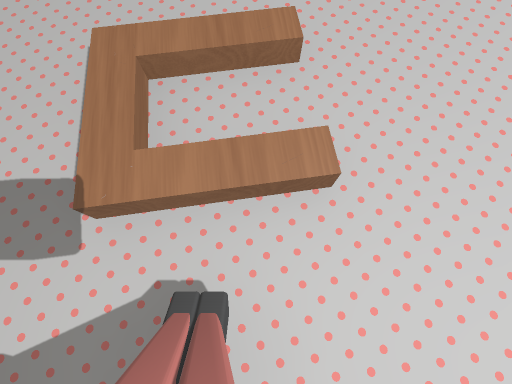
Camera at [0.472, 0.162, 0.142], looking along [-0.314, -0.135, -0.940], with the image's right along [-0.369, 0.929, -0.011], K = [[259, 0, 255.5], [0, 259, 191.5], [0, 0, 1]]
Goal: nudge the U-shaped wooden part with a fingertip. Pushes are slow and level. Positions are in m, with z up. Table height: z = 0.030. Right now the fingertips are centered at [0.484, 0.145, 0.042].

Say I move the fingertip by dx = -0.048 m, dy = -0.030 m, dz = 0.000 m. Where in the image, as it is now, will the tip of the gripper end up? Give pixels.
[188, 163]

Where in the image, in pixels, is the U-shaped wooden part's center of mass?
[187, 104]

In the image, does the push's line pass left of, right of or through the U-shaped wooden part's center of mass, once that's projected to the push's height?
Through it

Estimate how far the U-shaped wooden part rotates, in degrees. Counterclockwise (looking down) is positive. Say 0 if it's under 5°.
0
